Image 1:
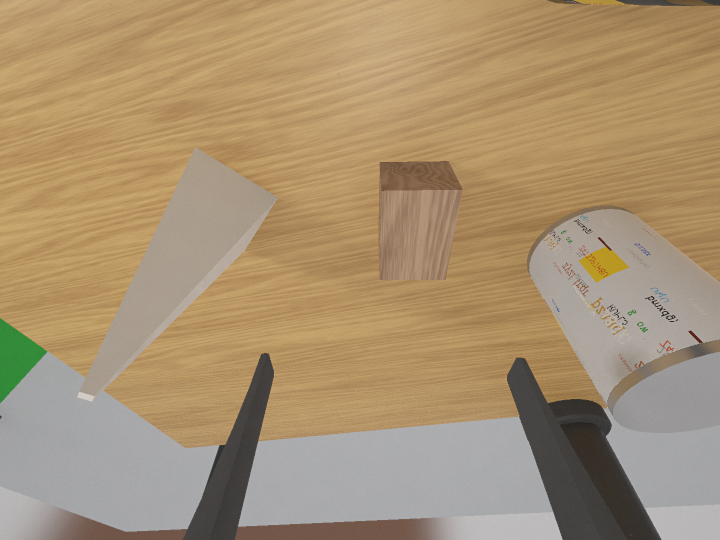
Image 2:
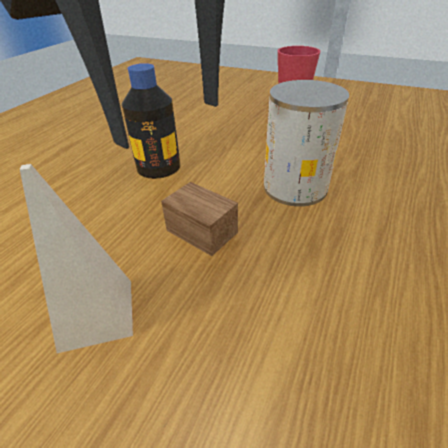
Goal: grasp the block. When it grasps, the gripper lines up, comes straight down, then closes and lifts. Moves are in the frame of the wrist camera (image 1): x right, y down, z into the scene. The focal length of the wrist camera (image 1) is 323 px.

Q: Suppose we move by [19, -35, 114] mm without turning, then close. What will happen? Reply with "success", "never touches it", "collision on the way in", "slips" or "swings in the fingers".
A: never touches it

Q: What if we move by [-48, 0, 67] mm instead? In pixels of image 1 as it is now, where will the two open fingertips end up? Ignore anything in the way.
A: [219, 329] and [371, 331]

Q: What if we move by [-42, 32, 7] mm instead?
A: [167, 439] and [393, 444]
